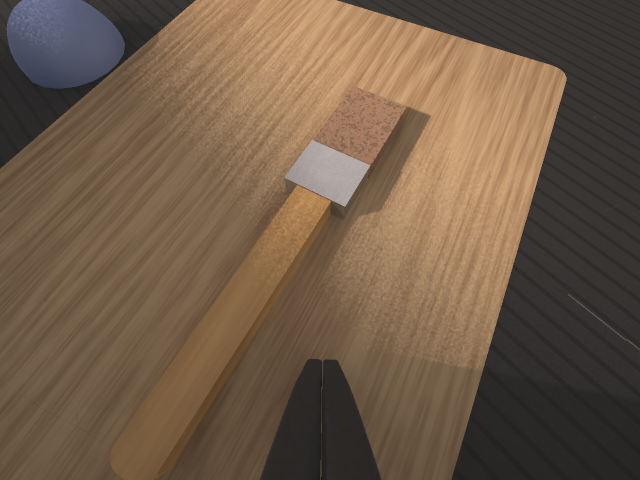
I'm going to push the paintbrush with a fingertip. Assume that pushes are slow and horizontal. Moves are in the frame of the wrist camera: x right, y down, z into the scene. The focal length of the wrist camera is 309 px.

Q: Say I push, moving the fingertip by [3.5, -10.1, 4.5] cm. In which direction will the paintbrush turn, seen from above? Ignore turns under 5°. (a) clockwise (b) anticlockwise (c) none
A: c
